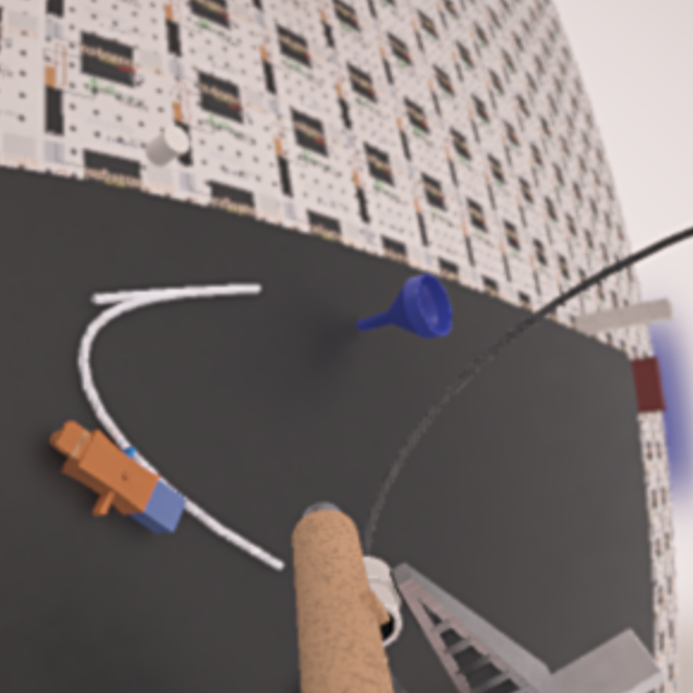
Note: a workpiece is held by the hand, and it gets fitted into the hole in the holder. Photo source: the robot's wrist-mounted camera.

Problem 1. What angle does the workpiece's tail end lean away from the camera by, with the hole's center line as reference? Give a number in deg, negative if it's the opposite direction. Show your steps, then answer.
If it were straight, the workpiece would be seen about 21° from end-on
It's seen about 28° from end-on
Its tail end leans 28 - 21 = 7° farther from the camera, so its tip points closer to the camera
Answer: 7

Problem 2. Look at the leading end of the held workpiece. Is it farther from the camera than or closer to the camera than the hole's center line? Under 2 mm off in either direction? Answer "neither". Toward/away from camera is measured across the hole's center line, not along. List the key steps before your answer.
Tip at (321, 515), hole at (376, 626)
Gap along the axis ≈ 0.7 mm
Pushed straight in, it lands at (321, 514)
Its miss has a component of 121.5 px closer to the camera
Scale that way ≈ 3.92 px/mm
Offset = 121.5 / 3.92 = 31.0 mm
Answer: Closer

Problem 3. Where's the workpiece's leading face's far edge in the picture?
(324, 527)

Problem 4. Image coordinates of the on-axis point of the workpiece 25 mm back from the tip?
(330, 576)

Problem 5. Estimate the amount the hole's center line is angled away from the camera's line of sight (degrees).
31

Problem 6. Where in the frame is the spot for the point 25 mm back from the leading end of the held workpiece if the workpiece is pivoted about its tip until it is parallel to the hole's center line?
(329, 562)
